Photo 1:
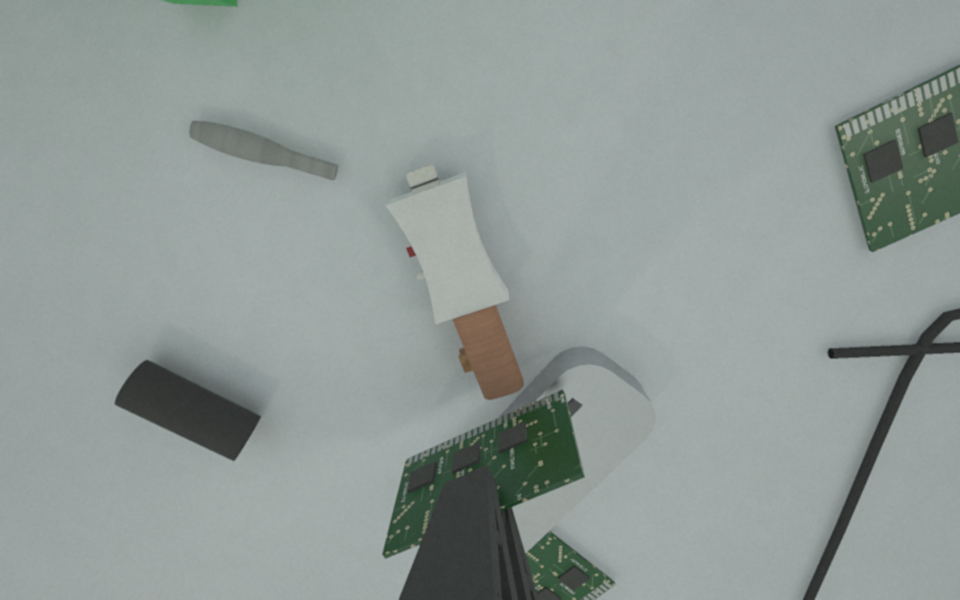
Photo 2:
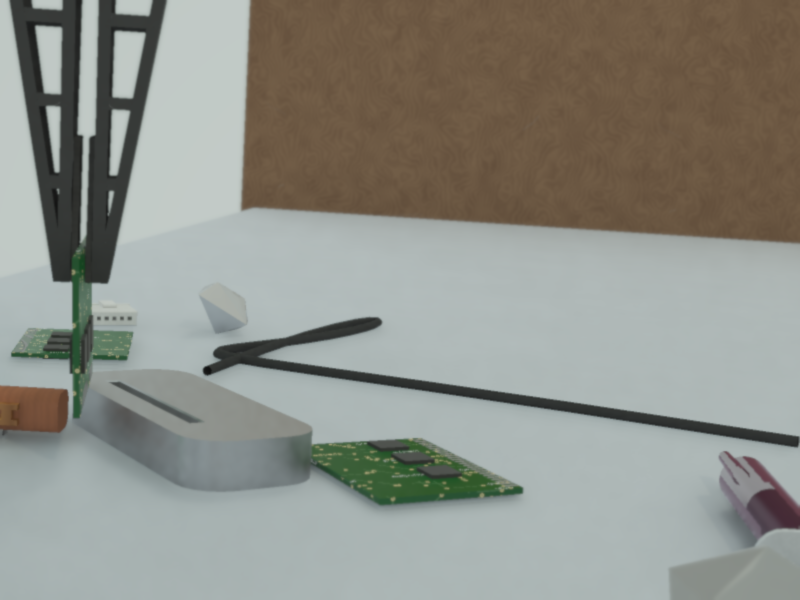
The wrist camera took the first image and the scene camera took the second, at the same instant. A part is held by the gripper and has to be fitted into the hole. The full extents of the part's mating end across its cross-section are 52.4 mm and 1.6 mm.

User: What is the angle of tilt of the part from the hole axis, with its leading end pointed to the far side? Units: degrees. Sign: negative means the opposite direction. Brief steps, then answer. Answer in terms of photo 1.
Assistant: Leading end at (483, 426)
10 mm back along its center line: (482, 446)
If it were straight, that would be at (483, 447)
The difference has a component of 0.7 px to the near side
At about 3.01 px/mm, that's 0.7 / 3.01 = 0.2 mm
Its back end leans asin(0.2 / 10) = 1° that way, so its leading end points to the far side
Answer: 1

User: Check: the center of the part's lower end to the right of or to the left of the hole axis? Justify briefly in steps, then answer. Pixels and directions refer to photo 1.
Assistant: Leading end at (483, 426), hole at (517, 462)
Gap along the axis ≈ 1.6 mm
Pushed straight in, it lands at (483, 423)
Its miss has a component of 32.2 px left
Scale that way ≈ 3.31 px/mm
Offset = 32.2 / 3.31 = 9.7 mm
Answer: left

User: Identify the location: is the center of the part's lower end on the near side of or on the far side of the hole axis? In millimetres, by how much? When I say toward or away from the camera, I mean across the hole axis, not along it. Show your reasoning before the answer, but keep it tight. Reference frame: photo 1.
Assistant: Photo 1: leading end at (483, 426), hole at (517, 462)
Photo 2: leading end at (83, 394), hole at (152, 400)
Let g be the gap along the axis, d the offset away from photo 1's camera, and s the offset to the right in photo 1
s ≈ -9.7 mm
In photo 1 it looks -11.0 mm out along the axis: 0.61 g + 0.79 d + 0.04 s = -11.0
In photo 2 it looks 1.0 mm out along the axis: 0.98 g - 0.09 d + 0.19 s = 1.0
Solving: g = 1.6 mm, d = -14.6 mm
Answer: 14.6 mm to the near side

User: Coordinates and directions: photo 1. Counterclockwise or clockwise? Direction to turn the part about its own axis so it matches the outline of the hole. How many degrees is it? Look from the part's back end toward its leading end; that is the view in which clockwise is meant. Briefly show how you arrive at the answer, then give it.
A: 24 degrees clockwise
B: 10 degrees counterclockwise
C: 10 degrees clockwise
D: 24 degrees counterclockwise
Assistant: Across its leading end, its midline runs from (409, 459) to (561, 391)
Matched to the hole, that would run from (432, 482) to (539, 366)
So it's rolled about 24° clockwise
Answer: D

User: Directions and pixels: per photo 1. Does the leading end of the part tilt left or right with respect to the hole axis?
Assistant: right
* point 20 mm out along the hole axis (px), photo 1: (522, 508)
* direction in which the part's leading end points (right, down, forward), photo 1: [0.03, -0.35, 0.94]
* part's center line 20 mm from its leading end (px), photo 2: (82, 317)
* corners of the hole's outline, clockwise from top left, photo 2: (107, 380), (119, 380), (203, 421), (190, 422)
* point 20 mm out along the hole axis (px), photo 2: (155, 323)
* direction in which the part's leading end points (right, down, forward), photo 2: [-0.03, 0.99, 0.15]
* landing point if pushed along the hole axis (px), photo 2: (83, 400)

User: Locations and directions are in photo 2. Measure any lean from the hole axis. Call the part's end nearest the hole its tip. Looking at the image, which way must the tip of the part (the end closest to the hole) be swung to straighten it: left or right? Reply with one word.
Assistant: left
